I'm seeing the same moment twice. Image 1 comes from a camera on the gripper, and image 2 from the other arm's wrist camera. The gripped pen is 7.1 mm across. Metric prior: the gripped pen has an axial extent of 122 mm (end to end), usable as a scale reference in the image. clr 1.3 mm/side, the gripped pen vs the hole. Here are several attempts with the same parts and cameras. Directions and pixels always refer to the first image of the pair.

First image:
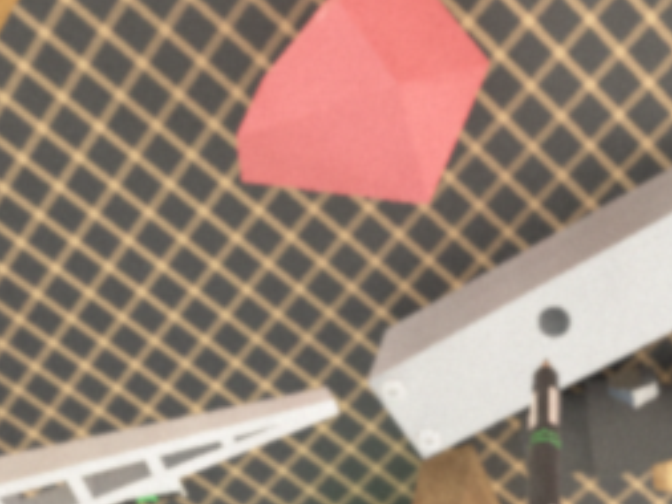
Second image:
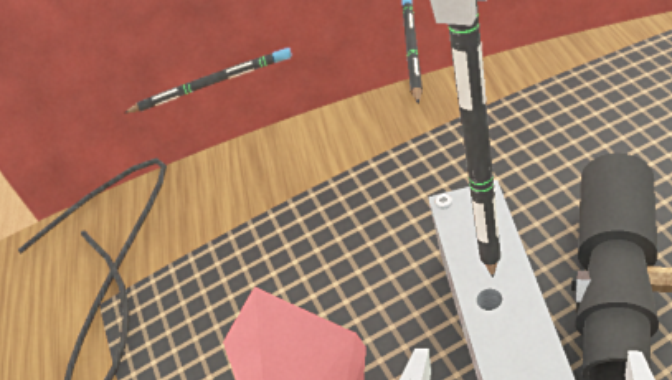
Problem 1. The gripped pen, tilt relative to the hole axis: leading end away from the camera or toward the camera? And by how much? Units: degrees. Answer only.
0.0°
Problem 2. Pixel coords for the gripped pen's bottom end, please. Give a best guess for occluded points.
(546, 359)
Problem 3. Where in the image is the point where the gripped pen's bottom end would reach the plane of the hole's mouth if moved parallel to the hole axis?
(546, 332)

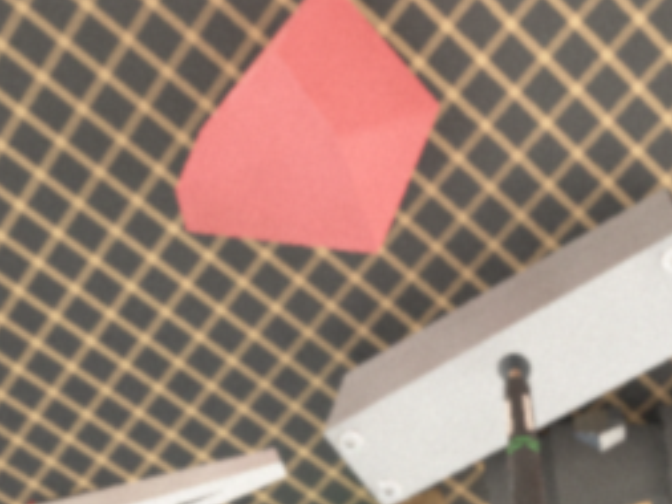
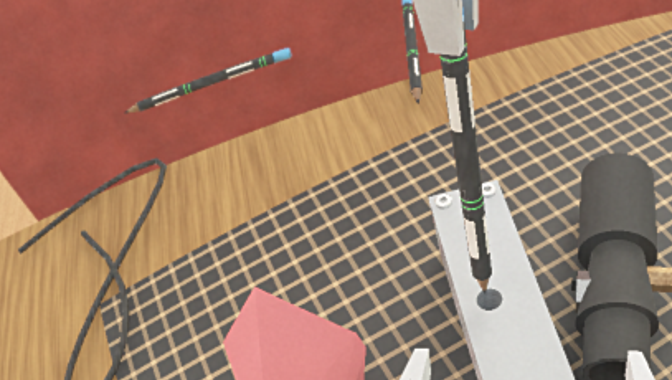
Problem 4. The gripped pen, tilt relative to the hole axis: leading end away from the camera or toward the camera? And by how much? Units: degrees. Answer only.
Away, 1.3°
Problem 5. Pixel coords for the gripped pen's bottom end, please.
(514, 369)
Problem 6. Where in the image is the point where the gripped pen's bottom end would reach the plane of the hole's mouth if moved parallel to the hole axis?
(515, 364)

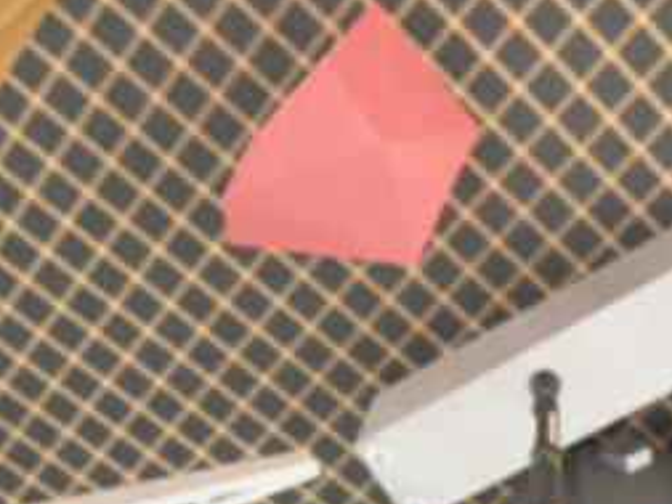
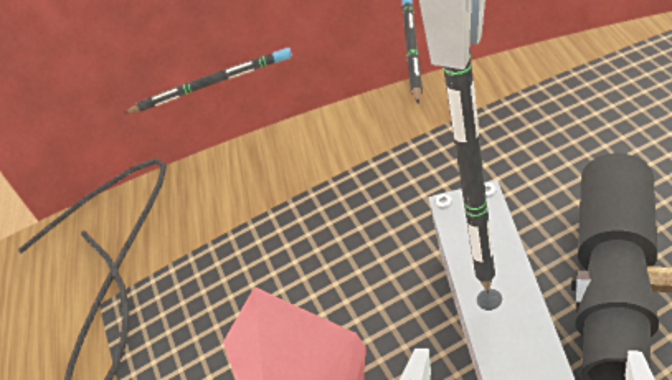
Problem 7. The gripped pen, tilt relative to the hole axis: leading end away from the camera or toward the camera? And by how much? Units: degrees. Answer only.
Away, 0.1°
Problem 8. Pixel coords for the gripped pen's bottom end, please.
(545, 389)
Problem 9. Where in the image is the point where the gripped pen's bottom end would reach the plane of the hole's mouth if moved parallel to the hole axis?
(545, 384)

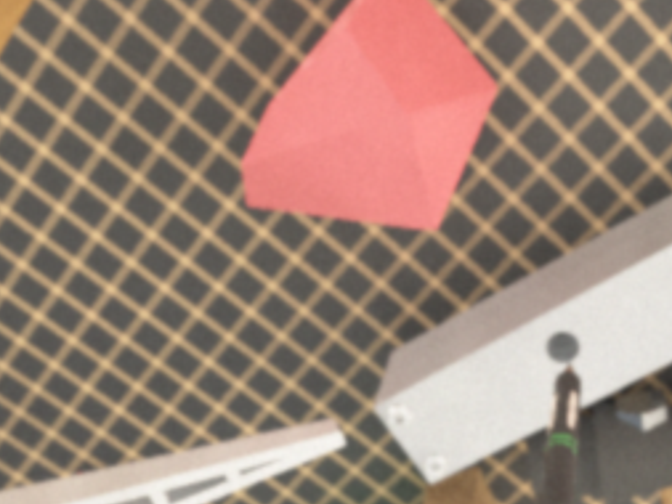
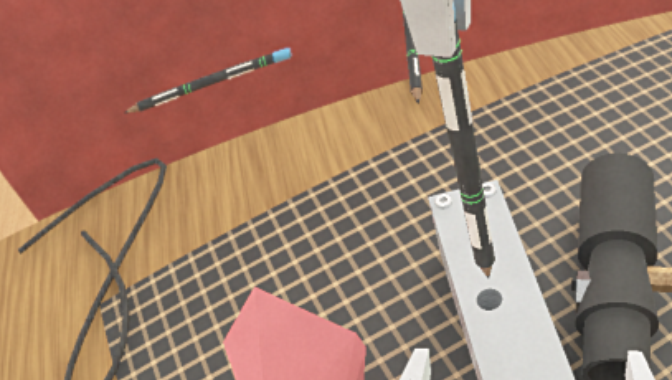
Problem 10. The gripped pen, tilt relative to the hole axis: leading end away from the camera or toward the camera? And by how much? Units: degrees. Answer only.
Away, 0.9°
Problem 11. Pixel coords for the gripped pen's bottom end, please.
(570, 364)
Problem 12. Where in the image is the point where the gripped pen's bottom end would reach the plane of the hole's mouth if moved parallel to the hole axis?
(569, 347)

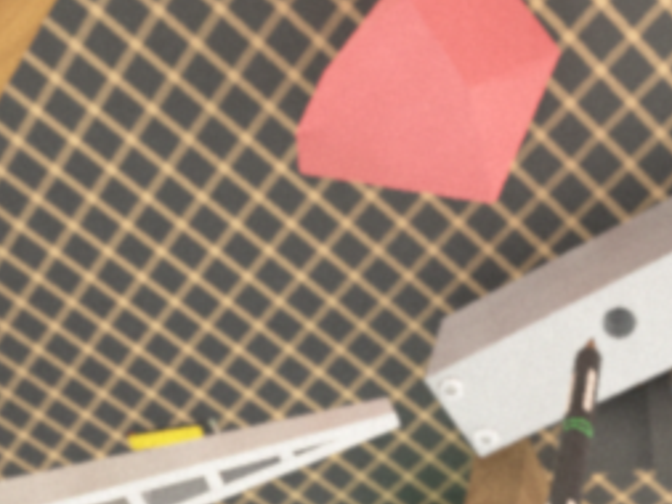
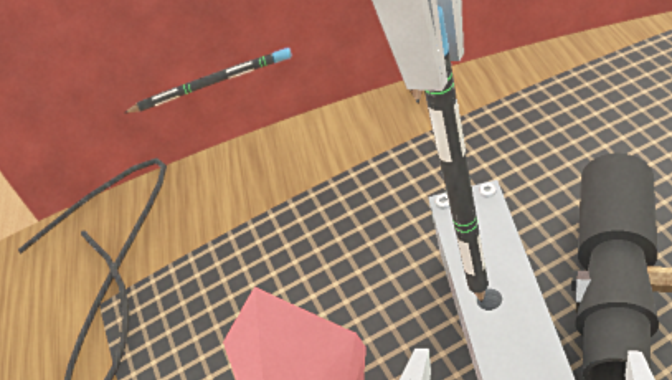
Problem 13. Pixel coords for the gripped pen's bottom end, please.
(592, 337)
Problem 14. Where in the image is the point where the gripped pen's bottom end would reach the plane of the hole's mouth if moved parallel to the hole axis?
(592, 322)

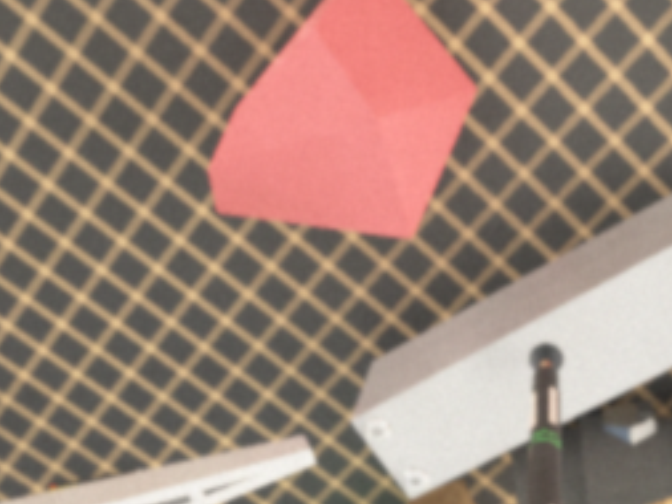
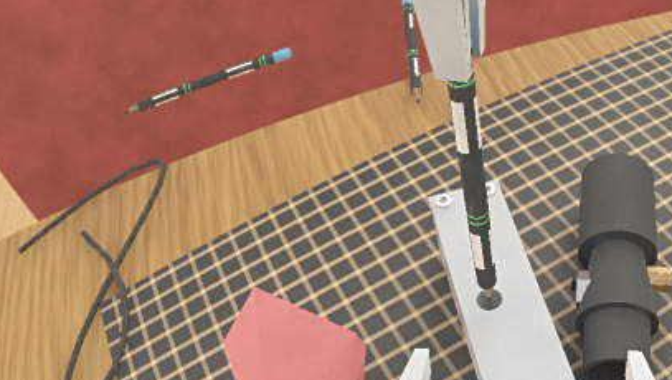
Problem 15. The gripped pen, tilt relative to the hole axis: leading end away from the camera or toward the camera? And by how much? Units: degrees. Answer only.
0.0°
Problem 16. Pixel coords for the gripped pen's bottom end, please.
(546, 359)
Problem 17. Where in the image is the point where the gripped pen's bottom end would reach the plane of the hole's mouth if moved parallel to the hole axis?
(546, 359)
